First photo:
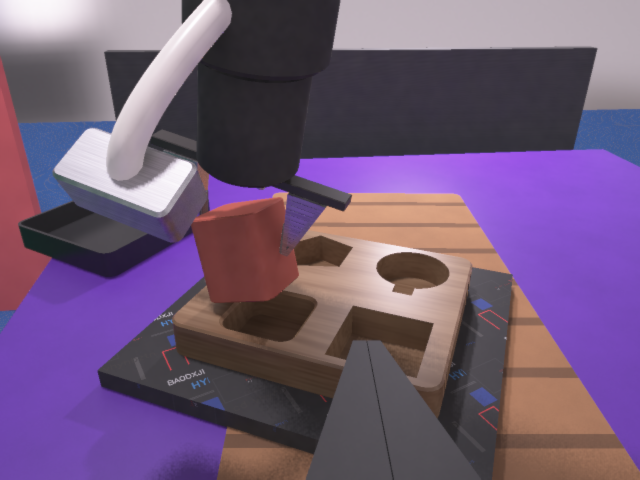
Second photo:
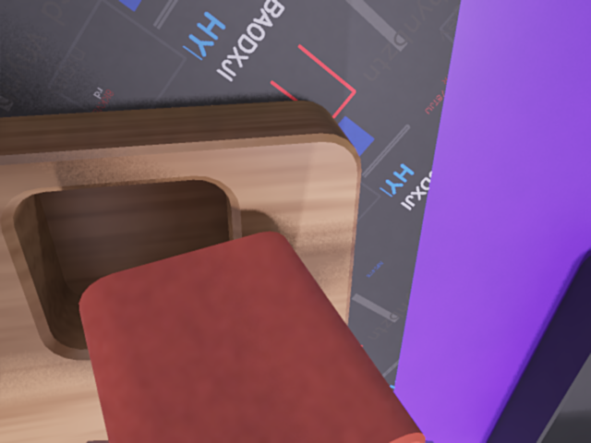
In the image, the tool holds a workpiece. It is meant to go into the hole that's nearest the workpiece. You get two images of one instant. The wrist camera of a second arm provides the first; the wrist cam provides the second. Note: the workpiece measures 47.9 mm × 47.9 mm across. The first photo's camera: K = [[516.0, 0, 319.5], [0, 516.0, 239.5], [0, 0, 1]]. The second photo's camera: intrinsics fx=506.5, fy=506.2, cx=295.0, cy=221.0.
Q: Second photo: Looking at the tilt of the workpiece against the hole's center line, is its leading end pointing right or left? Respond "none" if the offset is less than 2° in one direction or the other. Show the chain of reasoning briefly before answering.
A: Leading end at (196, 320)
30 mm back along its center line: (242, 427)
If it were straight, that would be at (202, 426)
The difference has a component of 42.1 px right
At about 5.04 px/mm, that's 42.1 / 5.04 = 8.4 mm
Its rear end leans asin(8.4 / 30) = 16° that way, so its leading end points left
=> Left

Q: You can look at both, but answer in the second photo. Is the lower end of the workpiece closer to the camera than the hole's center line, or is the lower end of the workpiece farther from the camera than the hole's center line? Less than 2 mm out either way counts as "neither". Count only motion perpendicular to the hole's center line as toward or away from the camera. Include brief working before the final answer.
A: The second photo: leading end at (196, 320), hole at (137, 276)
The first photo: leading end at (256, 288), hole at (269, 311)
Let g be the gap along the axis, d the offset away from the second photo's camera, and s the offset to the right in the second photo
s ≈ 14.4 mm
In the second photo it looks 9.9 mm out along the axis: 0.61 g + 0.79 d - 0.07 s = 9.9
In the first photo it looks 15.7 mm out along the axis: 0.82 g + 0.47 d + 0.33 s = 15.7
Solving: g = 9.8 mm, d = 6.3 mm
=> Farther

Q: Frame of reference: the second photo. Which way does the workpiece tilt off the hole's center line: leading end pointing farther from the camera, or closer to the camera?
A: Closer
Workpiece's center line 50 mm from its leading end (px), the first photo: (239, 215)
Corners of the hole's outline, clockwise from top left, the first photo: (253, 285), (318, 299), (288, 342), (217, 324)
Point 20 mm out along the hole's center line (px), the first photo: (268, 285)
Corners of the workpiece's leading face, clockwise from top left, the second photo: (76, 283), (285, 225), (278, 346), (116, 407)
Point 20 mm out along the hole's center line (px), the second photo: (131, 333)
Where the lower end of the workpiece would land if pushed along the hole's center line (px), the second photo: (195, 295)
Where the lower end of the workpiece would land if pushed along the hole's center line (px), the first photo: (256, 300)

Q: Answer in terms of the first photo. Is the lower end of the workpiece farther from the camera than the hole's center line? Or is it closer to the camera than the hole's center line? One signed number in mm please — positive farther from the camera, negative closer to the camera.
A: 13.6

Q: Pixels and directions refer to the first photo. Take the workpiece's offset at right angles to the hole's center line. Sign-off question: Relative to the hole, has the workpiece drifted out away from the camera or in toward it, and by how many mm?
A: Out away from the camera, 13.6 mm
